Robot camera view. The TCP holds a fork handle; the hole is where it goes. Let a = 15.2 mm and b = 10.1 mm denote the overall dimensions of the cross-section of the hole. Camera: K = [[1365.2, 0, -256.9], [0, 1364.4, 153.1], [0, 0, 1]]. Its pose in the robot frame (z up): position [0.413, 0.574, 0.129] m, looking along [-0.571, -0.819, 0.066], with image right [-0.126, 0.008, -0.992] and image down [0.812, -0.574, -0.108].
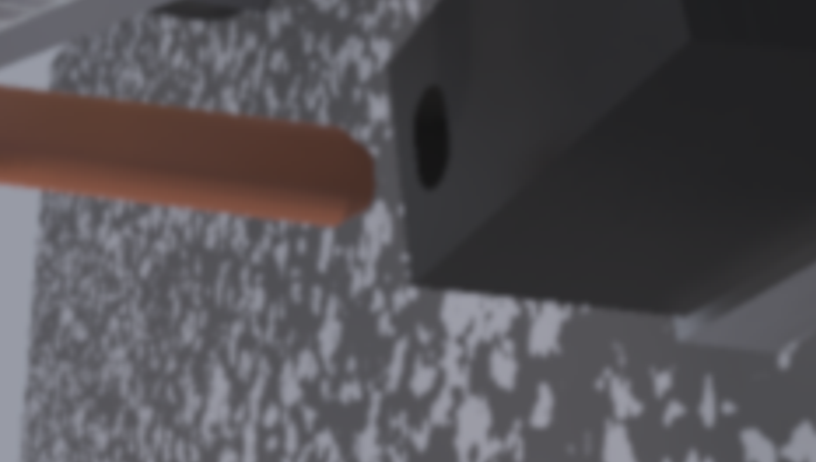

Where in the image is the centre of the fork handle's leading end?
[366, 180]
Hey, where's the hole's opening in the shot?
[430, 137]
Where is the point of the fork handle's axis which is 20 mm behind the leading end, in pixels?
[212, 160]
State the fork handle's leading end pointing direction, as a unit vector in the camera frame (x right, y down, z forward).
[0.99, 0.13, -0.05]
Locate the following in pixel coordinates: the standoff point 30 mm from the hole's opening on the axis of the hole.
[207, 114]
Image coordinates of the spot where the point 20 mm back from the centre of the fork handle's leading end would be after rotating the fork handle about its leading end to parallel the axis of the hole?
[211, 163]
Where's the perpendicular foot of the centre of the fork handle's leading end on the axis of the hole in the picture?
[349, 128]
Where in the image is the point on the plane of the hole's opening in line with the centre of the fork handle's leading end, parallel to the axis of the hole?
[450, 189]
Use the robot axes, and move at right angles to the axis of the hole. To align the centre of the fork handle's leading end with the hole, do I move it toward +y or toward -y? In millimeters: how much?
2.3 mm -y
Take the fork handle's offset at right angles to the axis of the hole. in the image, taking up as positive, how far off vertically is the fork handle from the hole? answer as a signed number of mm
-6.6 mm
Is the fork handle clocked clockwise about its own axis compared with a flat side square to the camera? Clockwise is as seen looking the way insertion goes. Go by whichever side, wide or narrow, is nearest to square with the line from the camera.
no
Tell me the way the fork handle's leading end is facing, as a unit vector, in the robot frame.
[0.01, -0.02, -1.00]
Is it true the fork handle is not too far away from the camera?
Yes
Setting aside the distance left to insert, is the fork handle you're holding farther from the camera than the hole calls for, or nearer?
Nearer
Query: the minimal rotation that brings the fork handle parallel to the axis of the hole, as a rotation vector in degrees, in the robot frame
[1, 0, 0]
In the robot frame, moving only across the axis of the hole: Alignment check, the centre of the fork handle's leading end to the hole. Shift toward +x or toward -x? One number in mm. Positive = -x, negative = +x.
10.1
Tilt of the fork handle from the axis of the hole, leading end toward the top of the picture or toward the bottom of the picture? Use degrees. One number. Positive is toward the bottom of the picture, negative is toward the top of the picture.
1
